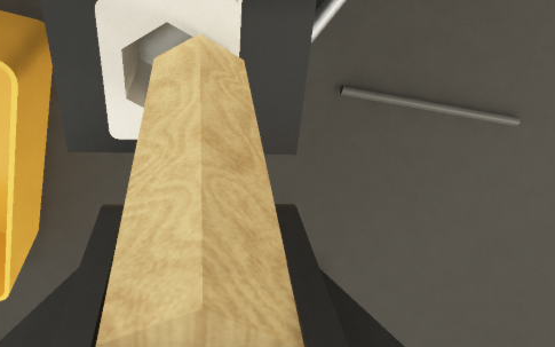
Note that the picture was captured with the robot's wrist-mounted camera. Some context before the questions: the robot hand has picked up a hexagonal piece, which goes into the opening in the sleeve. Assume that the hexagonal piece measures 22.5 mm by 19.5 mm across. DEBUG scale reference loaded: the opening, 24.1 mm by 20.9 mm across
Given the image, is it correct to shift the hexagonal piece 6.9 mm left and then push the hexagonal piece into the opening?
Yes. It's already straight, so go ahead.
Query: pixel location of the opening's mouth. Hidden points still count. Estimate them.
[168, 74]
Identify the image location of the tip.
[198, 83]
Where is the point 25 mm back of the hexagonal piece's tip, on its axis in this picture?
[198, 139]
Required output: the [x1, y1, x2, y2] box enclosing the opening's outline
[121, 25, 214, 119]
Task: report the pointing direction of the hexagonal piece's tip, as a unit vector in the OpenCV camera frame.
[0.02, -0.57, 0.82]
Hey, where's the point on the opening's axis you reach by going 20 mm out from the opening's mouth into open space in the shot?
[160, 114]
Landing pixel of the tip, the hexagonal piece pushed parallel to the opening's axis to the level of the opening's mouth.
[198, 77]
